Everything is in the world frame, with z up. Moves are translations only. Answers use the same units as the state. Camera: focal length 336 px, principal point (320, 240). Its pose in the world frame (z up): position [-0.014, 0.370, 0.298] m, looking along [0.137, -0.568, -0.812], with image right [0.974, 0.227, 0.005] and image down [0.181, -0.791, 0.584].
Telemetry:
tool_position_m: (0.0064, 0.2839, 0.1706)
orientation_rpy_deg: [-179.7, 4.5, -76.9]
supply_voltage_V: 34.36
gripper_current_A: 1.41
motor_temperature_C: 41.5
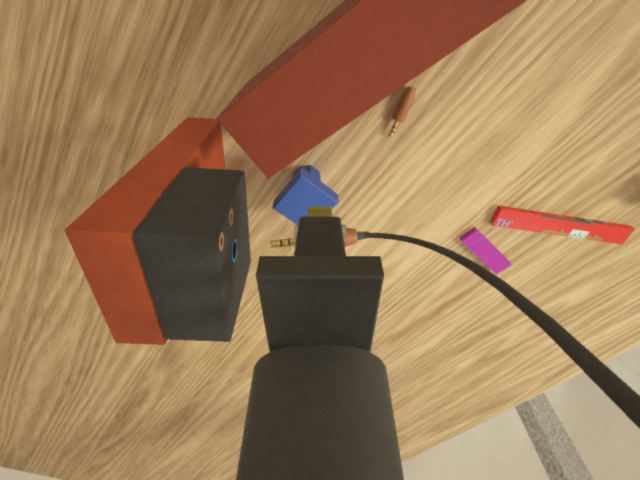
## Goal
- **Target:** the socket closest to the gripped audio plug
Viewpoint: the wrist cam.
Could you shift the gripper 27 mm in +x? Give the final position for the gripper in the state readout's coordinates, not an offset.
(0.0334, 0.2839, 0.1706)
